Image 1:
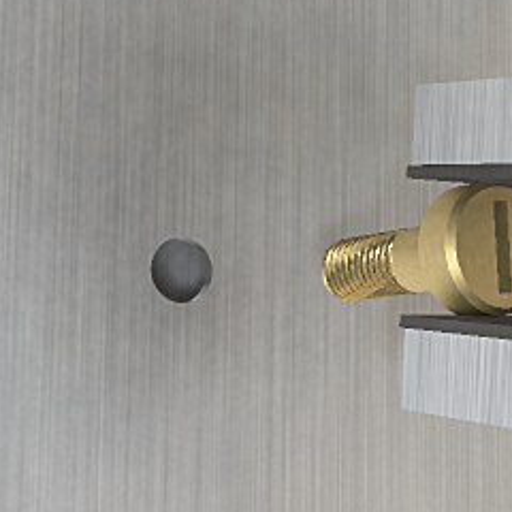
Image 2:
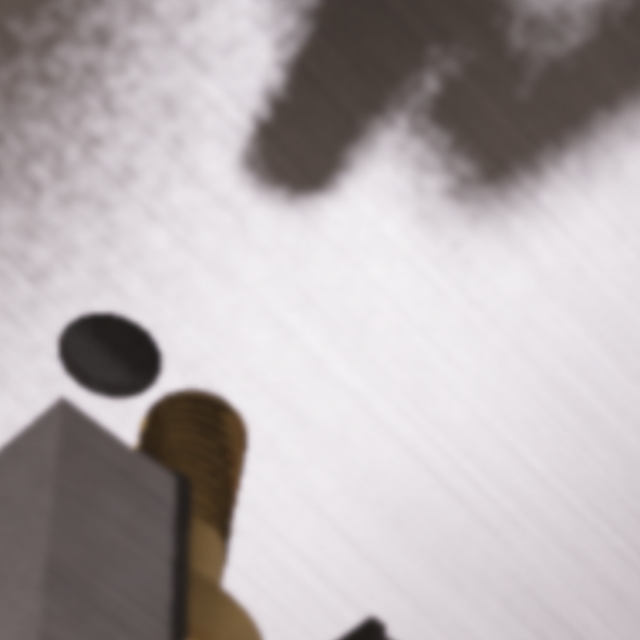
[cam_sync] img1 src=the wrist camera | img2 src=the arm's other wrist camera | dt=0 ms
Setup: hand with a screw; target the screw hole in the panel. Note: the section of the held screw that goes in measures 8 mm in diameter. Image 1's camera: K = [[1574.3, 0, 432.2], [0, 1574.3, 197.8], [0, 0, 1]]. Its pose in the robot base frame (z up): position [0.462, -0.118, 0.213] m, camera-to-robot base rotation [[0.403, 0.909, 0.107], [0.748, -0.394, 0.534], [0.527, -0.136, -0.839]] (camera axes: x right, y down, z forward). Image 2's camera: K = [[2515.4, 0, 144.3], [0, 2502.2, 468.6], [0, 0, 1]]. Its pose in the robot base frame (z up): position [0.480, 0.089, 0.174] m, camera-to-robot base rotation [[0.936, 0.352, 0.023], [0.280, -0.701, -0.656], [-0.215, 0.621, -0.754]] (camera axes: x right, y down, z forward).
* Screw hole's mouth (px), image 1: (181, 270)
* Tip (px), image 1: (345, 270)
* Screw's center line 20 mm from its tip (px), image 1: (443, 255)
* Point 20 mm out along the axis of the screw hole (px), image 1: (246, 254)
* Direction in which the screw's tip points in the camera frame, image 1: [-0.61, 0.12, 0.78]
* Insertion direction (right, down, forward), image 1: [-0.53, 0.14, 0.84]
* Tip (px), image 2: (195, 431)
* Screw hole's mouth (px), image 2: (110, 356)
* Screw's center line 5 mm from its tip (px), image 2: (186, 472)
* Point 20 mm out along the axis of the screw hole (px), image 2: (48, 516)
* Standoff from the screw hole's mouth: 19 mm
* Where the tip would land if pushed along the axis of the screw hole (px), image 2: (246, 277)
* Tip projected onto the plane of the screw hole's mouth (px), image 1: (277, 283)
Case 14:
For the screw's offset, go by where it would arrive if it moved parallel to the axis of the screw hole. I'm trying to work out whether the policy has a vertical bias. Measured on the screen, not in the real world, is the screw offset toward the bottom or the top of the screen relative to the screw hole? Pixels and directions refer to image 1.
Bottom
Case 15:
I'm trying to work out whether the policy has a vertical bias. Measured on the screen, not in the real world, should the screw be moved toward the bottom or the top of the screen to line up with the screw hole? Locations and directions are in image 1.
Top
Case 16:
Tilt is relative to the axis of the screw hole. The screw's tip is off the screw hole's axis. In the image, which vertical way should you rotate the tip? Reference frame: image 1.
Down
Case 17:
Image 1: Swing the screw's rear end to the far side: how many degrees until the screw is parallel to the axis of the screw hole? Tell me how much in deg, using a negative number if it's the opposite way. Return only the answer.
-6
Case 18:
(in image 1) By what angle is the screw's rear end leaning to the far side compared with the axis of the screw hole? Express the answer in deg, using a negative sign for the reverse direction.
6
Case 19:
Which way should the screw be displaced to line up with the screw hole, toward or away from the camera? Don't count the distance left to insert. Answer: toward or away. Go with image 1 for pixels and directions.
toward
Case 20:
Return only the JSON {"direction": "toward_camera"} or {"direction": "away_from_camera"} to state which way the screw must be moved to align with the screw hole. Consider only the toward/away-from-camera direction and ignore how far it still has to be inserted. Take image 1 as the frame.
{"direction": "toward_camera"}
